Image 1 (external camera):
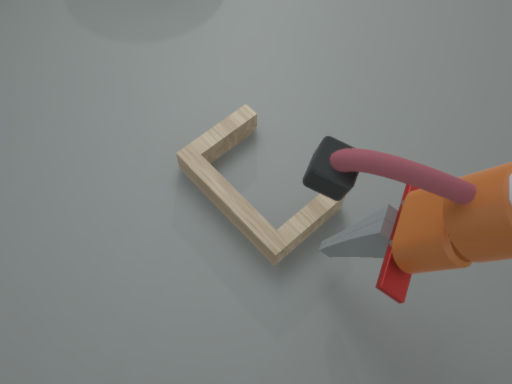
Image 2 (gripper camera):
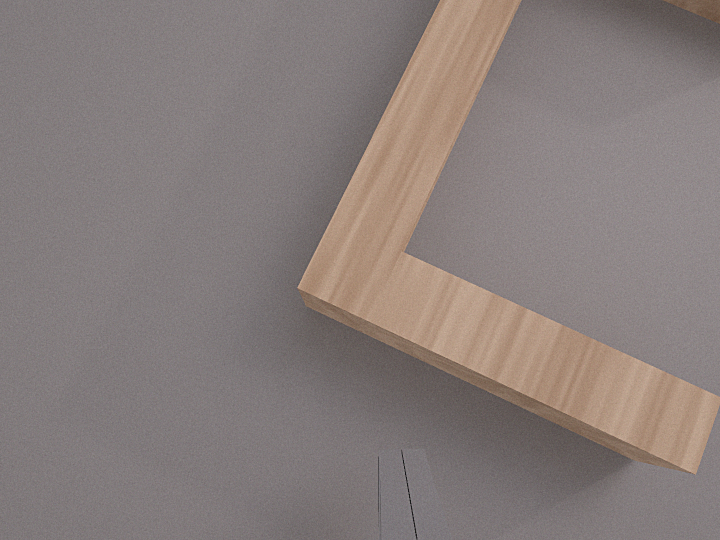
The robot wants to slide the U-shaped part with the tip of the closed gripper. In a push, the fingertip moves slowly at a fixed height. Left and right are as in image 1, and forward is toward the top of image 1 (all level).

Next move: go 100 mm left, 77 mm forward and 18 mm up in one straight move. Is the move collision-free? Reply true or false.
true
